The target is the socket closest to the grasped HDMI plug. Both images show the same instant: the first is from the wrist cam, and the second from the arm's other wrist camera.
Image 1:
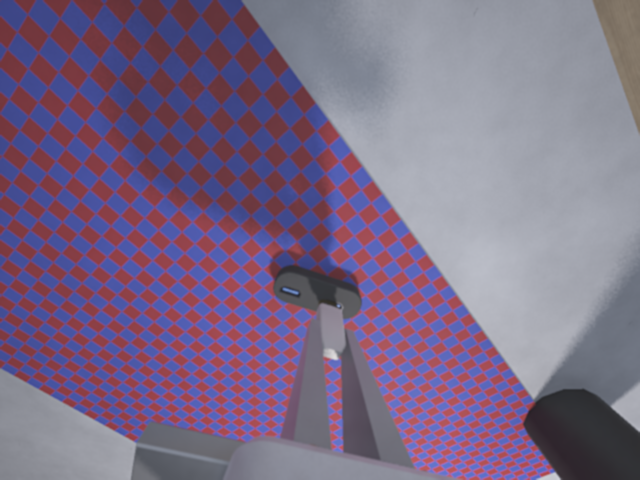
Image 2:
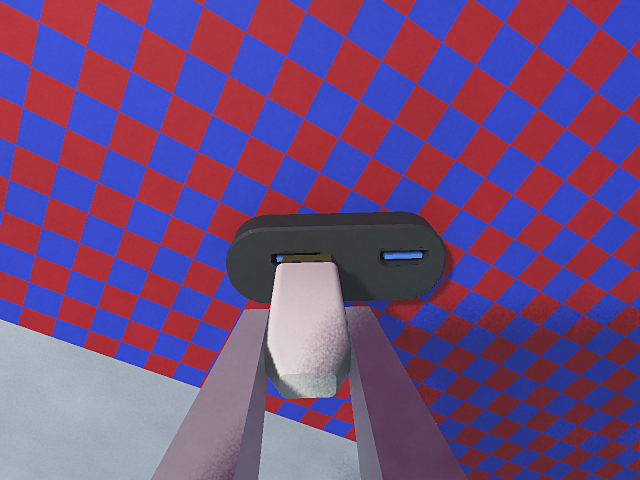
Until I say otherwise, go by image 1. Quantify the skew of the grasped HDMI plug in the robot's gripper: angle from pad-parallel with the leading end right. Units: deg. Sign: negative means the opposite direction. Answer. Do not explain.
0.0

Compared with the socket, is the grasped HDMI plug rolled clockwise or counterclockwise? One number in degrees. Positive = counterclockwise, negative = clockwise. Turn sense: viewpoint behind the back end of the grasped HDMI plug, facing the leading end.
-0.3

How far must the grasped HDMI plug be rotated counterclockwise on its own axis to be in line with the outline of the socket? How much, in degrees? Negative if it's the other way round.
0.3

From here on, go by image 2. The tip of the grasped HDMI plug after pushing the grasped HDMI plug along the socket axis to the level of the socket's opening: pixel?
[306, 261]

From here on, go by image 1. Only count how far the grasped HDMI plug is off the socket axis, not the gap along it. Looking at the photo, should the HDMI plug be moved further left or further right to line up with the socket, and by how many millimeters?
Further right, 3 mm

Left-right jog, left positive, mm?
-3 mm

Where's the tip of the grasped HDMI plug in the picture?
[328, 303]

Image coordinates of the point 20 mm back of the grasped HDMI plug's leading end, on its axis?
[329, 322]

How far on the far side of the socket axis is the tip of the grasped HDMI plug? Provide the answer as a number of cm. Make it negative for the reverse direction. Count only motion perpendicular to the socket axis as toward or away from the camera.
-0.2

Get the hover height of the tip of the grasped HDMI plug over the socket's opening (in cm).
0.0

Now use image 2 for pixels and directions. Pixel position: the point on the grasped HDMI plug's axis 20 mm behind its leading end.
[307, 301]

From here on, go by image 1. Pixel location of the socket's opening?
[332, 304]

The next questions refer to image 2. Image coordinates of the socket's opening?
[295, 260]

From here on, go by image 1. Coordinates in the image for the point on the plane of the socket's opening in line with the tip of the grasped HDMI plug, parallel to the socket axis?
[328, 303]

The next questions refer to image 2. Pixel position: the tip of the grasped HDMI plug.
[306, 261]

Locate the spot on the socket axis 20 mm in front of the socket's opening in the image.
[293, 300]

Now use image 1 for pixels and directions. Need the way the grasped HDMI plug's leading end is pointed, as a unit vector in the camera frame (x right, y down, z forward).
[-0.01, -0.36, 0.93]
